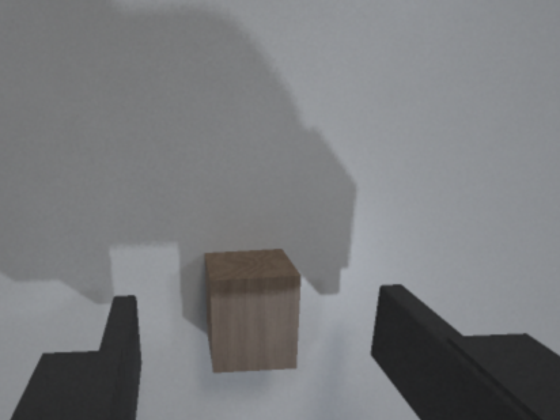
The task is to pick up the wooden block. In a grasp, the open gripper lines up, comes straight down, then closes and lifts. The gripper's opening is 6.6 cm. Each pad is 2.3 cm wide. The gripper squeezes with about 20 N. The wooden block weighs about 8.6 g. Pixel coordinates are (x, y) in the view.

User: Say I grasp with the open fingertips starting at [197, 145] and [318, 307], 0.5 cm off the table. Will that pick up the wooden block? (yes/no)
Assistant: no
